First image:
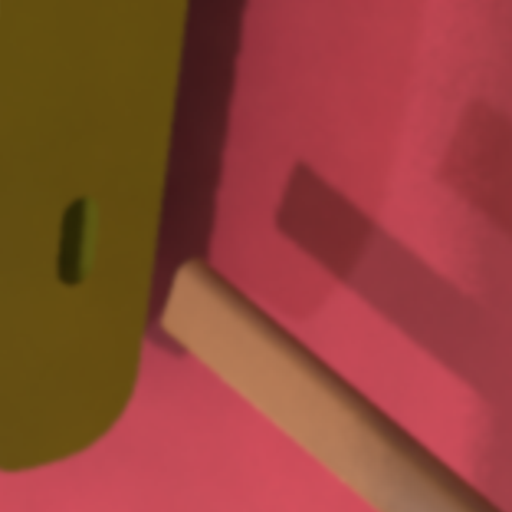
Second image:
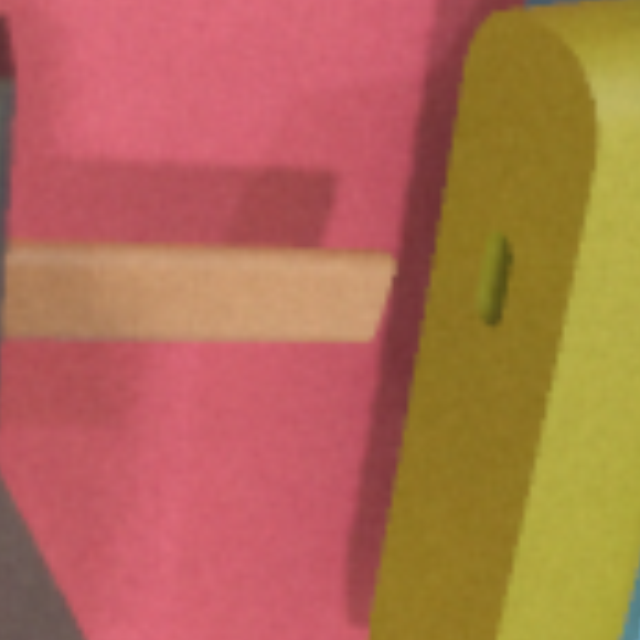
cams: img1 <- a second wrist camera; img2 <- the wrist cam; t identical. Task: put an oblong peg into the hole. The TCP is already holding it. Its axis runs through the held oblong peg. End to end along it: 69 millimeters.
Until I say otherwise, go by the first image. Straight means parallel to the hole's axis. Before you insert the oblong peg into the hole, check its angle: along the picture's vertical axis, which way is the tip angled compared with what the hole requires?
Up
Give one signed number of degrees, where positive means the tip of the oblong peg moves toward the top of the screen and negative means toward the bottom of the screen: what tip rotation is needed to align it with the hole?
-10.0
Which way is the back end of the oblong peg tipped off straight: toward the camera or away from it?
The back end is tipped away from the camera.
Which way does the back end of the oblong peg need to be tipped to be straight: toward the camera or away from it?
The back end needs to be tipped toward the camera.
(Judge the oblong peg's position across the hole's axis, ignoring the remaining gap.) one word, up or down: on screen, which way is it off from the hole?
up
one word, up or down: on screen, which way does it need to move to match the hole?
down
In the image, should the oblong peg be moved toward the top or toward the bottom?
Bottom
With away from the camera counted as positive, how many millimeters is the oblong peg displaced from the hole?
1 mm
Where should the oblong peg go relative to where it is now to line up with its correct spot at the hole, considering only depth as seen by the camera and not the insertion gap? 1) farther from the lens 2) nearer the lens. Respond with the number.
2
